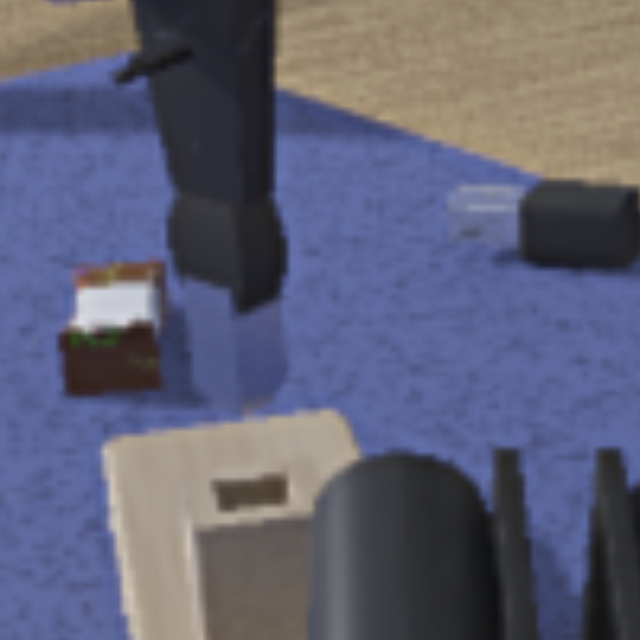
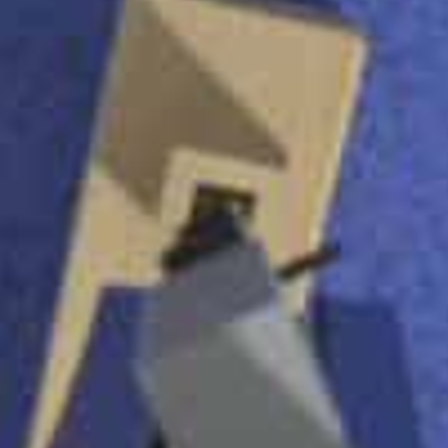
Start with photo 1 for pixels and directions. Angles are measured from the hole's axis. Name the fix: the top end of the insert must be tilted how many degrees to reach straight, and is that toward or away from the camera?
6 degrees away from the camera
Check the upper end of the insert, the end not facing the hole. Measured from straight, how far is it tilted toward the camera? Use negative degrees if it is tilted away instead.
6°
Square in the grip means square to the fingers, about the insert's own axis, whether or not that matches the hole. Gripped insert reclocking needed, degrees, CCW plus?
-28°
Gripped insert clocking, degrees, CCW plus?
+28°
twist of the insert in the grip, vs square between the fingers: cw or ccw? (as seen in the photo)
ccw
